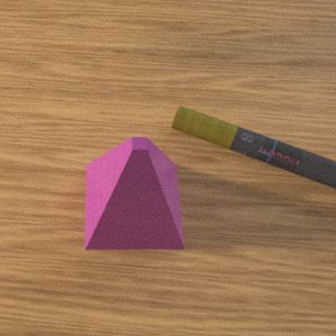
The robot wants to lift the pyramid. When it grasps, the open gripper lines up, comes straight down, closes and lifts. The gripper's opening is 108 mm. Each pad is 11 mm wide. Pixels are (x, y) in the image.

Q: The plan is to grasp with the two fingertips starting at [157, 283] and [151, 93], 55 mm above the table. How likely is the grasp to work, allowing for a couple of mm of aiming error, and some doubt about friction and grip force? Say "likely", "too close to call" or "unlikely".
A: likely
